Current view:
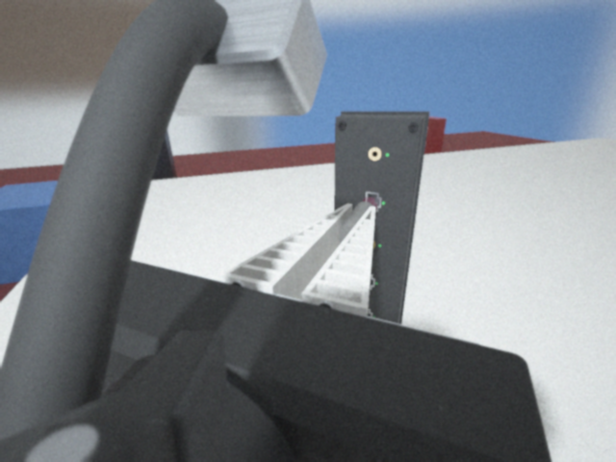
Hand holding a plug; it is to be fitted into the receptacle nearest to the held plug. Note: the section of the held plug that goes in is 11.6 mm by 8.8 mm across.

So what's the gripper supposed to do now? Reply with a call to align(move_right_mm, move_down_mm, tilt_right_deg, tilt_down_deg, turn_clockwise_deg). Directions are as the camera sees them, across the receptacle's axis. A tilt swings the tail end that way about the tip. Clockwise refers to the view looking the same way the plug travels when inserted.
align(-0.1, -0.2, 0, 0, 0)
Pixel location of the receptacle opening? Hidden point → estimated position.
[371, 201]
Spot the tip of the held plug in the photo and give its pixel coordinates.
[369, 204]
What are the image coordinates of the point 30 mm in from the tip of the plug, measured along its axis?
[359, 219]
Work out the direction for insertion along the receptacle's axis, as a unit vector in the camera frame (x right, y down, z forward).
[0.40, -0.40, 0.82]
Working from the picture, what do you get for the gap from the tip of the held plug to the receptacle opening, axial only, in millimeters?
6.4 mm
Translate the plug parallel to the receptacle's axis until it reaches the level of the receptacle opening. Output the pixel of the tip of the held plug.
[371, 202]
